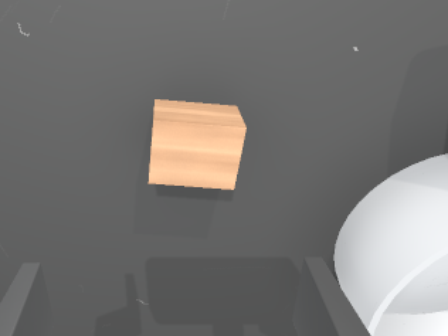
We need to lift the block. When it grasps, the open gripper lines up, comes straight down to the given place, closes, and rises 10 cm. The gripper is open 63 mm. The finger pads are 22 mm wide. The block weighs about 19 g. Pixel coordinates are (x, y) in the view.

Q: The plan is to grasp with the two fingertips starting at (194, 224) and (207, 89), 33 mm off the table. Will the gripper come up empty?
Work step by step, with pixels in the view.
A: Way in: clear.
Between the pads: nothing. They close 7 mm short of it.
Answer: Yes
